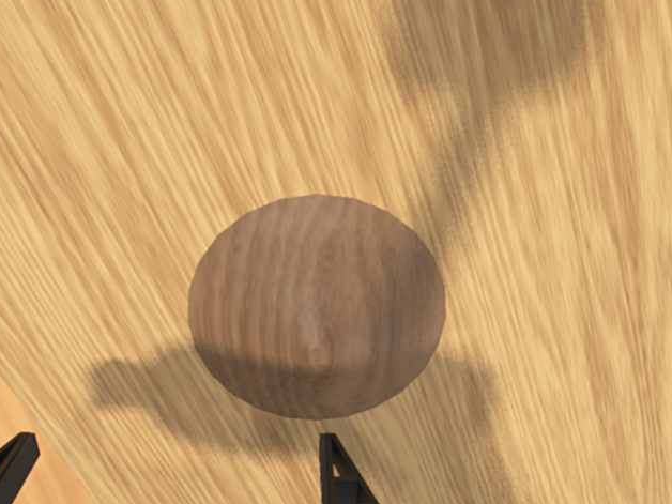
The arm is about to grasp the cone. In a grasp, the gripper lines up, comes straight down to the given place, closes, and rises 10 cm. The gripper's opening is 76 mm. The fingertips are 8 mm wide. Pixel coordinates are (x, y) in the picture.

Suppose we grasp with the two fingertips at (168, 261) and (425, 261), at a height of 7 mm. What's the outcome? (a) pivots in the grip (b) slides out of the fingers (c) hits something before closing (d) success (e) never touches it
b
